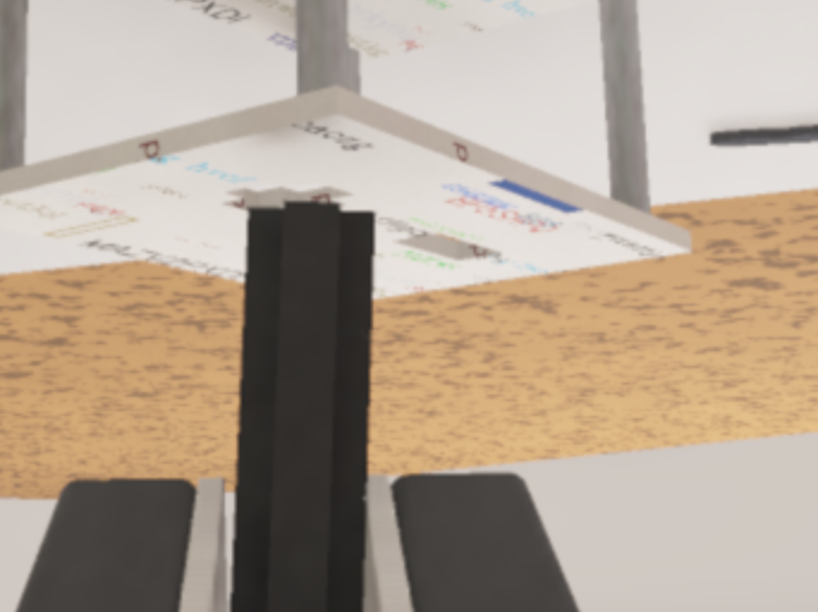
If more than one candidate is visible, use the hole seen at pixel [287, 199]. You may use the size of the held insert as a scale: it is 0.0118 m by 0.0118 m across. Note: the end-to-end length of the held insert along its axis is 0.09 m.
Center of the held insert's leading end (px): (311, 213)
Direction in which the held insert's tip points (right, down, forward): [0.04, -0.99, 0.15]
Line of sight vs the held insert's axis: 79°
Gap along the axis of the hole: 6.9 mm
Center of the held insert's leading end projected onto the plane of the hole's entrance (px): (310, 142)
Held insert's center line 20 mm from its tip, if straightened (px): (315, 428)

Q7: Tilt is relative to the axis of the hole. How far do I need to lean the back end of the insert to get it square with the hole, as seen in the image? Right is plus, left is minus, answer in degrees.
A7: 3°

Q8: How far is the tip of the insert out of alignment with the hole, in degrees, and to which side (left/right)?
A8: 3 degrees, right

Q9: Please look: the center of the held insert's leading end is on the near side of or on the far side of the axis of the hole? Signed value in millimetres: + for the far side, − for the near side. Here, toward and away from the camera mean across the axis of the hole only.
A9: -21.7
